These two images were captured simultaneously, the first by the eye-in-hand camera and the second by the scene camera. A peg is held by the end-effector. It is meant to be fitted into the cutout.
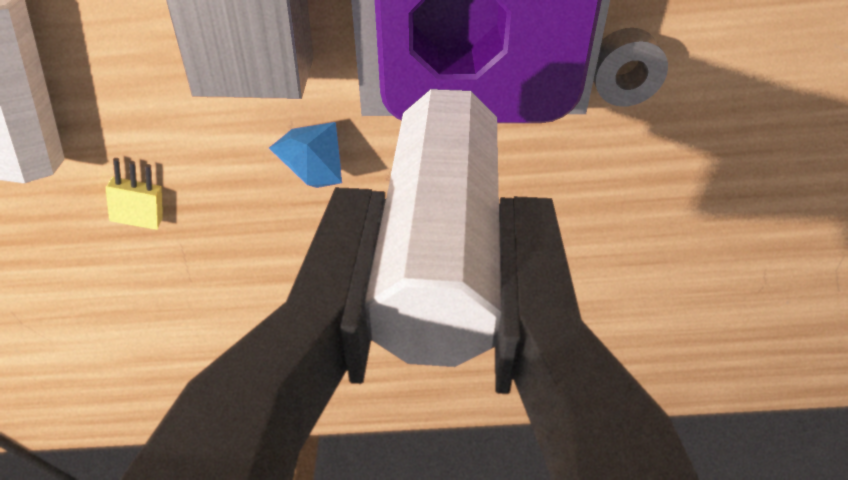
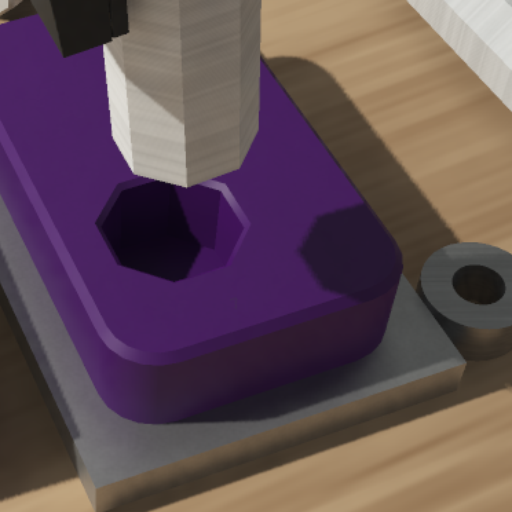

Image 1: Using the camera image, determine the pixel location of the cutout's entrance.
[459, 33]
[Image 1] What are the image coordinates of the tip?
[449, 129]
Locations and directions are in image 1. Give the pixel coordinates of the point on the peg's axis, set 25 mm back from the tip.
[443, 202]
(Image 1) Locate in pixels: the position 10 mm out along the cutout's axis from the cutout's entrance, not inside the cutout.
[461, 51]
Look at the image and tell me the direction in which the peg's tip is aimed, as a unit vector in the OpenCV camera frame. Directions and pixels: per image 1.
[0.08, -0.68, 0.73]
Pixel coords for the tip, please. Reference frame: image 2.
[185, 137]
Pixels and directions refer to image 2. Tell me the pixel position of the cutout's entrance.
[172, 223]
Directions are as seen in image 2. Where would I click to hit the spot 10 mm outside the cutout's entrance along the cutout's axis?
[175, 182]
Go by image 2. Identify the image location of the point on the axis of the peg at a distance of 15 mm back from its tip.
[182, 61]
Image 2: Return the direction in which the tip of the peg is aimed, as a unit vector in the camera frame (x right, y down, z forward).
[0.12, 0.59, 0.80]
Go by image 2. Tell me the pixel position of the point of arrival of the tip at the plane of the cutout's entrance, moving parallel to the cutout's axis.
[176, 265]
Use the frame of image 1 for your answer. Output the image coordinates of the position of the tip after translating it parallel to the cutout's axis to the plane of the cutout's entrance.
[444, 67]
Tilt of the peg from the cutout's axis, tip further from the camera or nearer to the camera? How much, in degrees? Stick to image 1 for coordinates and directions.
1° further
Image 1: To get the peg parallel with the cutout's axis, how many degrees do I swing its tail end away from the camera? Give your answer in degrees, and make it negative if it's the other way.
1
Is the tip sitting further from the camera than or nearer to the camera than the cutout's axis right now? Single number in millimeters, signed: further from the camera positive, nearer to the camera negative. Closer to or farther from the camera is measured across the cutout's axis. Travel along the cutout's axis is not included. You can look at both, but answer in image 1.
8
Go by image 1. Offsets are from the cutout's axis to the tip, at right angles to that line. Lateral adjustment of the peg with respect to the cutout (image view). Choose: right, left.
Right
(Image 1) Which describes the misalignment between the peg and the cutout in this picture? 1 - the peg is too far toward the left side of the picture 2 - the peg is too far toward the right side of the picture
1
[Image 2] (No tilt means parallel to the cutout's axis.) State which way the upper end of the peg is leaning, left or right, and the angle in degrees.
Left, 5 degrees
